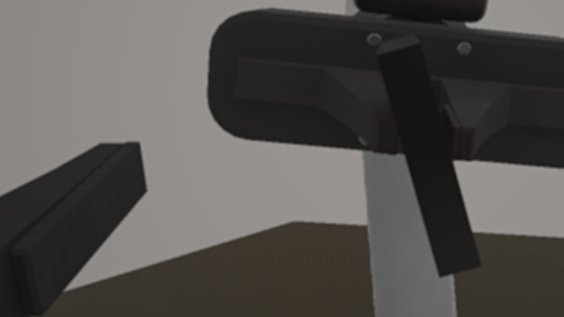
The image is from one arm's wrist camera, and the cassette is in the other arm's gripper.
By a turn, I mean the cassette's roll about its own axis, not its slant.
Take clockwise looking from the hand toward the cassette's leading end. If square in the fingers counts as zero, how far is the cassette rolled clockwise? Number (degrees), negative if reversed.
21.2

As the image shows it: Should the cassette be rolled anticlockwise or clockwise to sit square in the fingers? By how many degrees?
Clockwise, 21.2°

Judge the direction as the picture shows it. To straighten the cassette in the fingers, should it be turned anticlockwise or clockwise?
Clockwise
